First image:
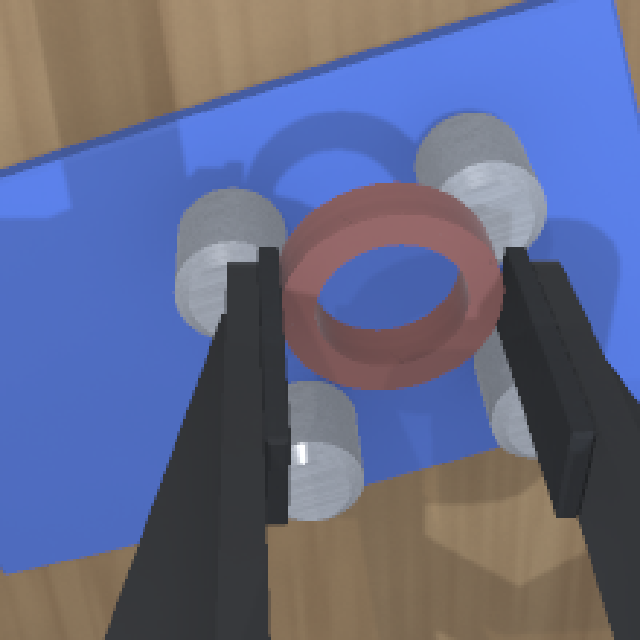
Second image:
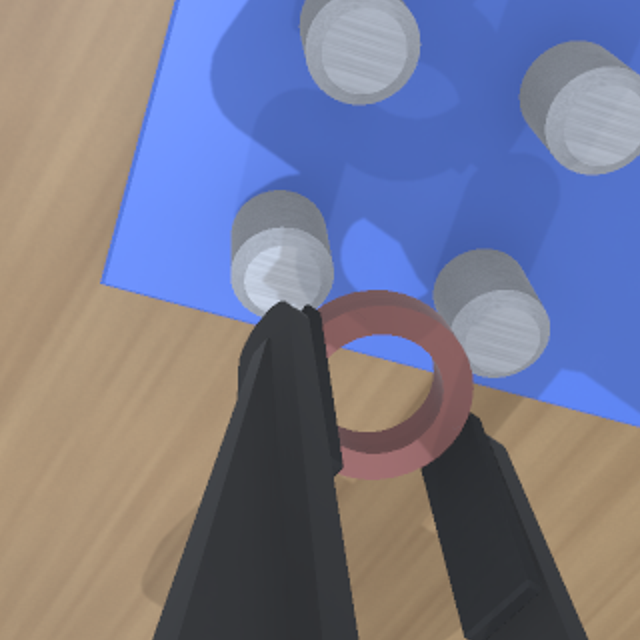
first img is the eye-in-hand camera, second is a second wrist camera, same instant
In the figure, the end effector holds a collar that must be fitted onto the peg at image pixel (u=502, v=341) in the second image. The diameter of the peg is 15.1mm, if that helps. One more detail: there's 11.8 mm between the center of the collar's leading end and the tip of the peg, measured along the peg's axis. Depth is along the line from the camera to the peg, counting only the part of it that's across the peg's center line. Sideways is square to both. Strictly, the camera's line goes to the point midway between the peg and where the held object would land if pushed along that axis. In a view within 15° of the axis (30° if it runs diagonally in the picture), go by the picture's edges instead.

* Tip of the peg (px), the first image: [232, 301]
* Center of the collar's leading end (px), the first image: [385, 272]
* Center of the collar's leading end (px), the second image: [370, 375]
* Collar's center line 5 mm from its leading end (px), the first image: [391, 299]

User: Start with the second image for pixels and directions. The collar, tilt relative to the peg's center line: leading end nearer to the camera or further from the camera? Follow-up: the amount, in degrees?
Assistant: 6 degrees further

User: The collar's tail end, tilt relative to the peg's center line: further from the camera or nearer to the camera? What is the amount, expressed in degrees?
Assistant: 6 degrees nearer
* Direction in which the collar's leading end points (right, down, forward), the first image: [-0.04, -0.57, 0.82]
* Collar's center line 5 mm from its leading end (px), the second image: [376, 391]
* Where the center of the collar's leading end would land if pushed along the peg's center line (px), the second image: [361, 334]

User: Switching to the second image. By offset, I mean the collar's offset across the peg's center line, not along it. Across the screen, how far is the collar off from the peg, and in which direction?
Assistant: 19.1 mm to the left

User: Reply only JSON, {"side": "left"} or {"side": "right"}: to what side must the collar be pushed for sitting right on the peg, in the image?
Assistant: {"side": "right"}
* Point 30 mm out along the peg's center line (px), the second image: [557, 460]
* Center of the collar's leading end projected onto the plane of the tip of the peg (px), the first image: [374, 222]
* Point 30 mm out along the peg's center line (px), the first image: [232, 450]

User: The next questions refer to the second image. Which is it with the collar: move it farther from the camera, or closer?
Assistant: Move it farther from the camera, 8.6 mm.

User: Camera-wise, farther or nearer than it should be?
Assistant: Nearer

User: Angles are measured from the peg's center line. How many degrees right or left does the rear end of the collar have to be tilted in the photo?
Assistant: 4° left.
